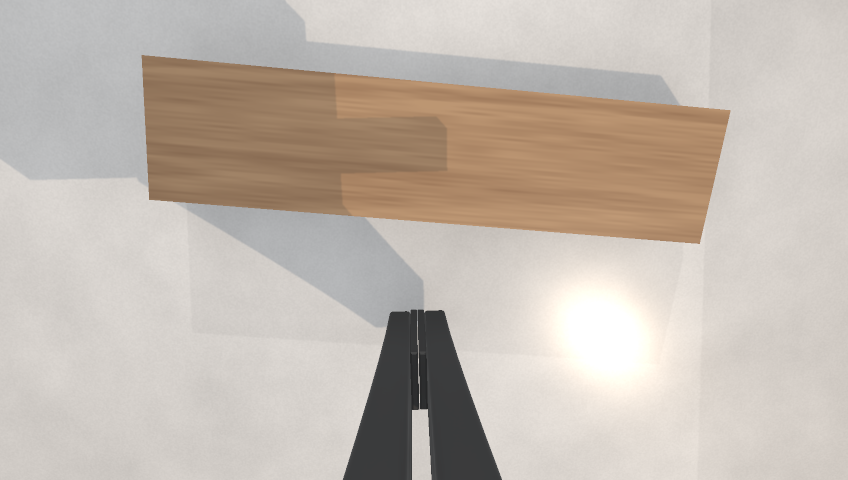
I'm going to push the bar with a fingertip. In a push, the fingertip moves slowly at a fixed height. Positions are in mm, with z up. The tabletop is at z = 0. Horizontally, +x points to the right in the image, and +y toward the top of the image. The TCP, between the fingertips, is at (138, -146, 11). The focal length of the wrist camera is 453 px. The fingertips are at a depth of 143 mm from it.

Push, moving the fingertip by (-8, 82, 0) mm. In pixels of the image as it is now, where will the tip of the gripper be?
(389, 56)

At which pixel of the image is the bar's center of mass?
(436, 153)

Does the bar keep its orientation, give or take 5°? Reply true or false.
false

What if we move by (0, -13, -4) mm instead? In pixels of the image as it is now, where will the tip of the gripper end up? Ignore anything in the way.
(417, 365)

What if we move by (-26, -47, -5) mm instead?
(344, 452)

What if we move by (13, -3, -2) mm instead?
(458, 337)
